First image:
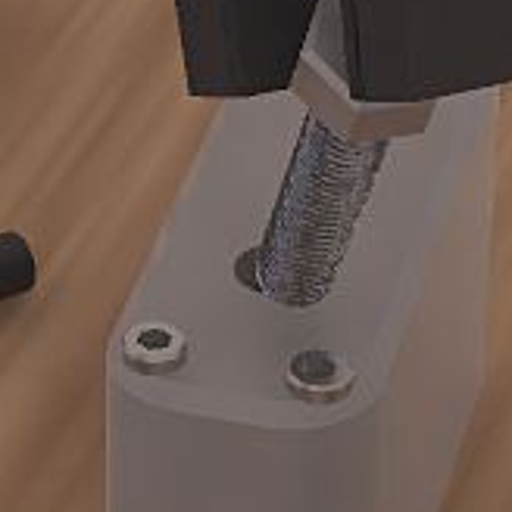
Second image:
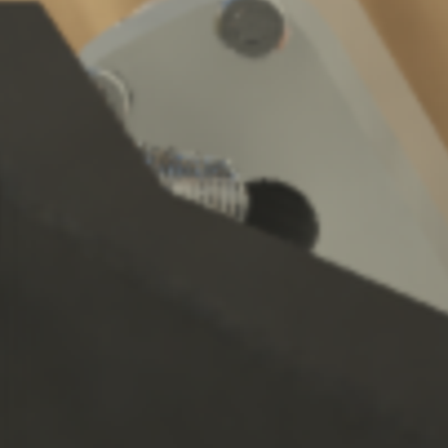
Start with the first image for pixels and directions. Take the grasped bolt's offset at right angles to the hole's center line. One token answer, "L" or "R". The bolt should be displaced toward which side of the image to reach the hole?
L
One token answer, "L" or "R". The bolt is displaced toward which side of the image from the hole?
R
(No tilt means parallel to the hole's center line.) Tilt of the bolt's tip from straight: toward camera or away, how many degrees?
Away, 29°
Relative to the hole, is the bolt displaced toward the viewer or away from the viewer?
Toward the viewer
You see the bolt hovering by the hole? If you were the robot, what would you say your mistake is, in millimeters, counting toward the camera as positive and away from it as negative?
+5.2 mm
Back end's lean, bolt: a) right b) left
a
